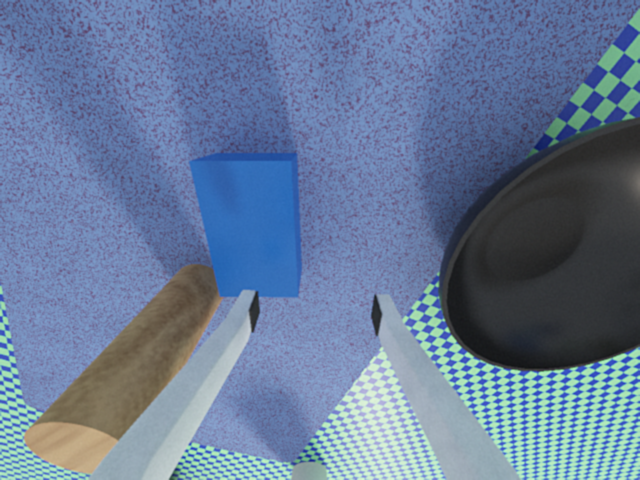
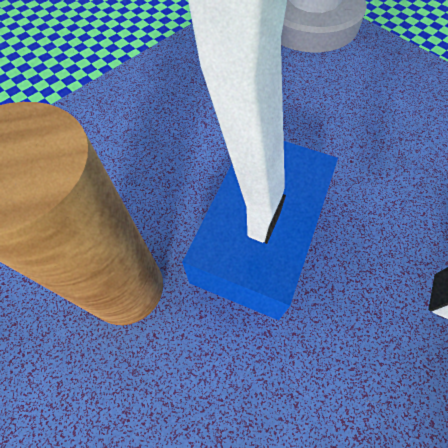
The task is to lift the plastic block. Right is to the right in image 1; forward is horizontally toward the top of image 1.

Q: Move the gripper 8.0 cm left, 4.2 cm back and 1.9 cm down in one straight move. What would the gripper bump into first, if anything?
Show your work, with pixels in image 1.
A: Path of the gripper's tip: [315, 303] to [201, 330]
Height above the table: 6.2 cm to 4.3 cm
After 3.6 cm, a finger hits the cylinder at [106, 434].
Answer: The cylinder

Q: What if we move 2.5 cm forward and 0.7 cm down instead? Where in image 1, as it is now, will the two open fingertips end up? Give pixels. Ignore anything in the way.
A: [257, 255] and [374, 259]

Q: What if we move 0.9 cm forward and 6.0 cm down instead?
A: [276, 239] and [358, 241]

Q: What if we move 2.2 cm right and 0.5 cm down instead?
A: [300, 295] and [409, 299]

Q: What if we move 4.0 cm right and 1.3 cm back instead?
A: [331, 320] and [439, 323]

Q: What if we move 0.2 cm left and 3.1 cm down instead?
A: [266, 270] and [360, 273]

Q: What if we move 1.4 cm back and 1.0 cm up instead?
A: [257, 334] and [373, 338]

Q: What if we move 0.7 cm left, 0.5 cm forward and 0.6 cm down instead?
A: [247, 287] and [357, 291]
